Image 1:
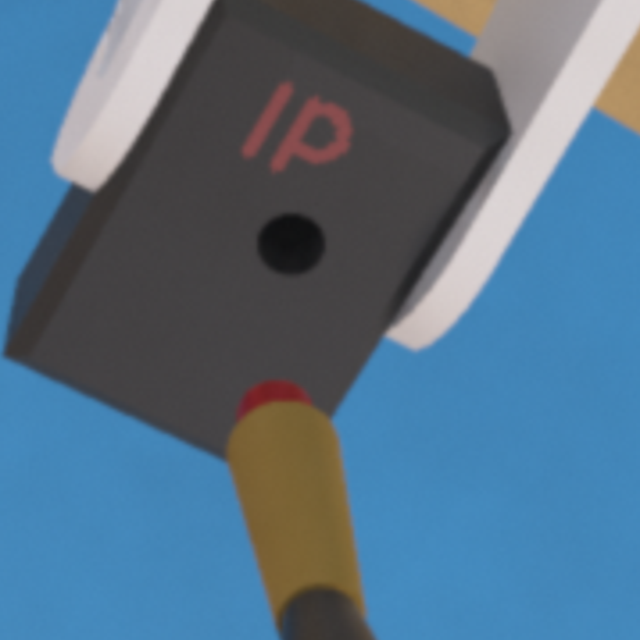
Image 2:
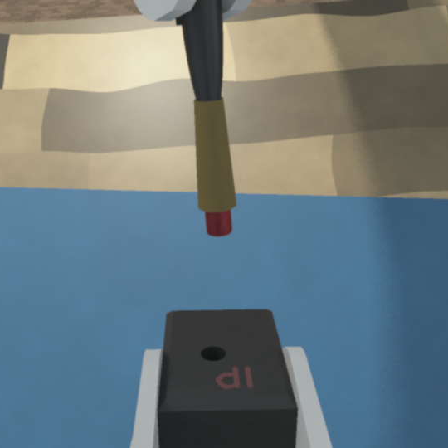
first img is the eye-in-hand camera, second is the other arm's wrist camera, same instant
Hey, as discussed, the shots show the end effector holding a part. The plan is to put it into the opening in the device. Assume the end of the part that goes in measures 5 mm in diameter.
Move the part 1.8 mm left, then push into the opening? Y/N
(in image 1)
No. That move goes the wrong way. Tilt the part's back end 5 deg left, pivoting on its tip. Move the part 1.8 mm right. Then guide it straight in.
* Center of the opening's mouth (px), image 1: (291, 244)
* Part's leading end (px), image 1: (274, 411)
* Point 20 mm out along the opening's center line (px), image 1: (298, 361)
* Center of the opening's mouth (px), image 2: (213, 353)
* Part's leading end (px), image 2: (219, 231)
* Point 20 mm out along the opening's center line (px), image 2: (212, 265)
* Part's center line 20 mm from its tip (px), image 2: (210, 128)
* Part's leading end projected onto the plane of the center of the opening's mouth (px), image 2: (219, 350)
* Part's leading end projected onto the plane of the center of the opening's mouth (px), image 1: (267, 250)
